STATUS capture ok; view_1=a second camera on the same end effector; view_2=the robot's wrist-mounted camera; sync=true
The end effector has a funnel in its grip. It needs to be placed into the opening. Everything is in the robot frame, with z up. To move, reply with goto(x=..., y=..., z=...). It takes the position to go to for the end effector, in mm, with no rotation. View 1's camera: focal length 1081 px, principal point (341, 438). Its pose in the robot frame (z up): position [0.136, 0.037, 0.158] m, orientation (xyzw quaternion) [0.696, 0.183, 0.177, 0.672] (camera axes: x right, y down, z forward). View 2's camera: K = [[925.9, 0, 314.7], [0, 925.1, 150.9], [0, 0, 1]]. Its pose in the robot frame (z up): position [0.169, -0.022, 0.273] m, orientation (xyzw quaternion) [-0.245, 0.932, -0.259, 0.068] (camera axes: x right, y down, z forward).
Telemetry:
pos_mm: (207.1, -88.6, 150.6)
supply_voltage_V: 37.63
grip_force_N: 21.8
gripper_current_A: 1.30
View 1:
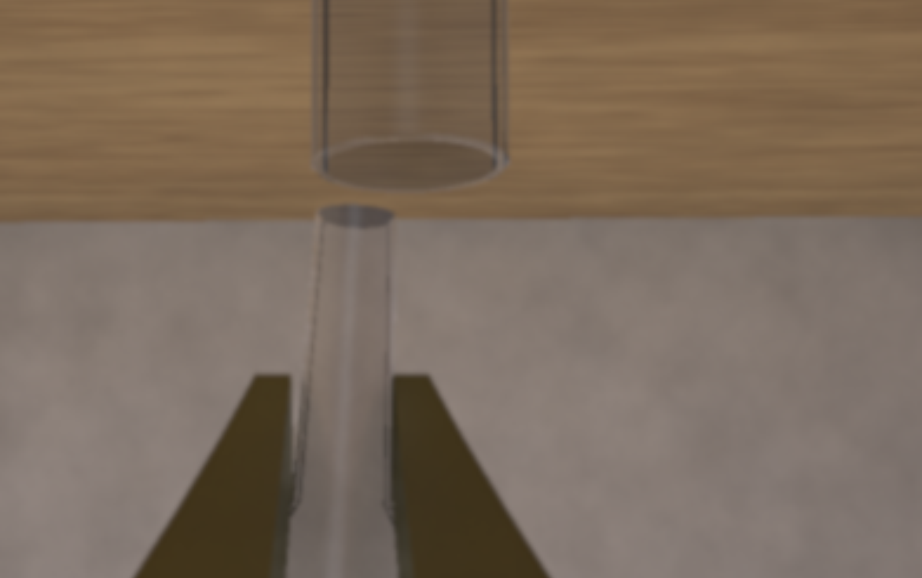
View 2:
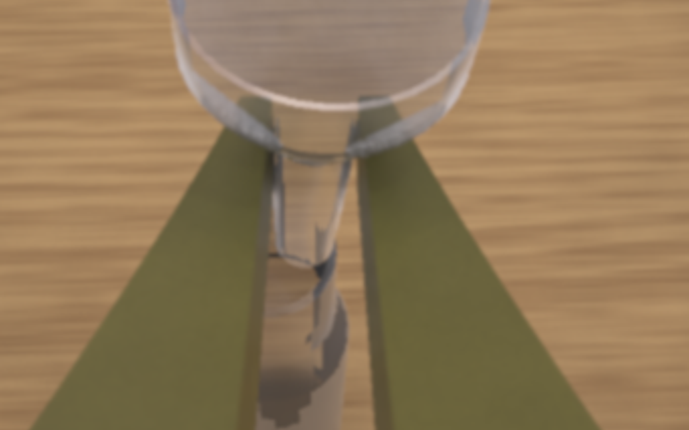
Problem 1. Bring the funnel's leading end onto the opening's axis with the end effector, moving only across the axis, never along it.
goto(x=213.6, y=-86.0, z=150.6)
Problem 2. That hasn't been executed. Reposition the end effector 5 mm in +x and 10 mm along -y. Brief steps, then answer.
Now at (207.1, -88.6, 150.6)
Move by (5.0, -10.0, 0.0)
x: 207.1 + 5.0 = 212.1
y: -88.6 - 10.0 = -98.6
z: 150.6 + 0.0 = 150.6
Final answer: goto(x=212.1, y=-98.6, z=150.6)
